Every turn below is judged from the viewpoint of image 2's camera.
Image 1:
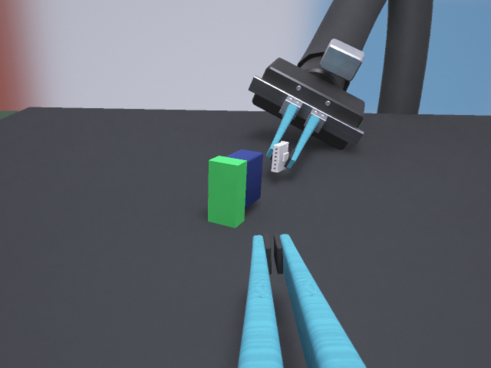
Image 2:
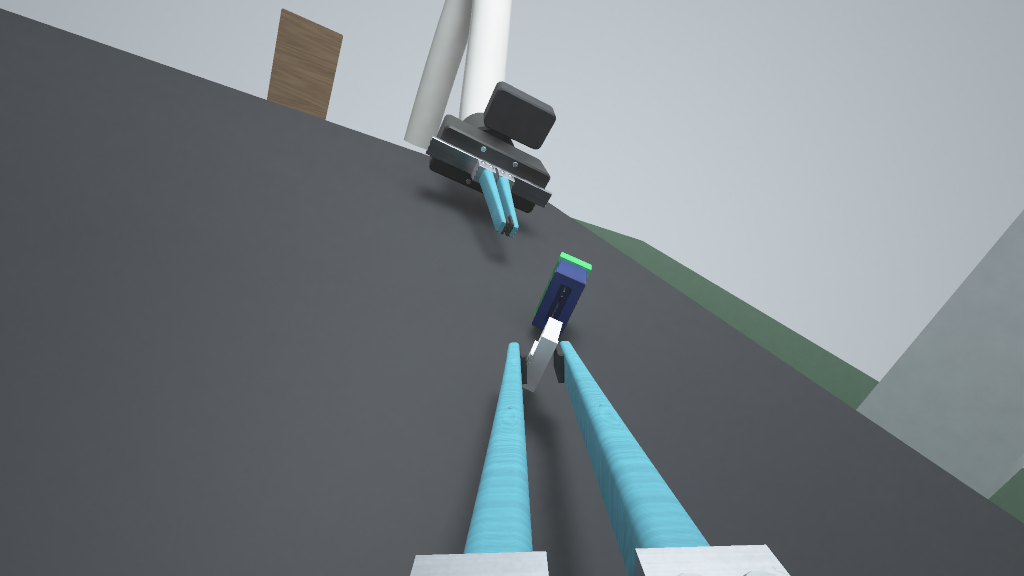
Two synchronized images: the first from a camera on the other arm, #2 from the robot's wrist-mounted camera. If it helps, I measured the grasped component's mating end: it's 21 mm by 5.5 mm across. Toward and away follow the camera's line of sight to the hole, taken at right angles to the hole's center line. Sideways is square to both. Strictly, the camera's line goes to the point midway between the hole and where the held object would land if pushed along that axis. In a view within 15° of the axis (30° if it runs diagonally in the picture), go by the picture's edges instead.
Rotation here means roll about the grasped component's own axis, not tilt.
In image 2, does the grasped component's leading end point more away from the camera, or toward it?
away

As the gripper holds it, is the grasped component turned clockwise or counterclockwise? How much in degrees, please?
23° clockwise
